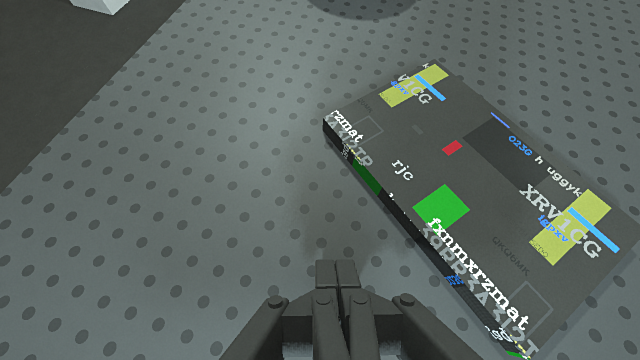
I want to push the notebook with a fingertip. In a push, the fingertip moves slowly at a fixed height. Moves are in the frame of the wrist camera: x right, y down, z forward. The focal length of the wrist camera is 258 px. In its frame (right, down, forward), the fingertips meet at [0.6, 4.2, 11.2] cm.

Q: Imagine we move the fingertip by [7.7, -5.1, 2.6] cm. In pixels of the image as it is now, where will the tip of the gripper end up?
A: [475, 163]

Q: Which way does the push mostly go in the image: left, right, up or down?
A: right

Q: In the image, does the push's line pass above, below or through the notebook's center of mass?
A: Through it

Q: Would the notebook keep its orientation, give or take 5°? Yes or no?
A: Yes
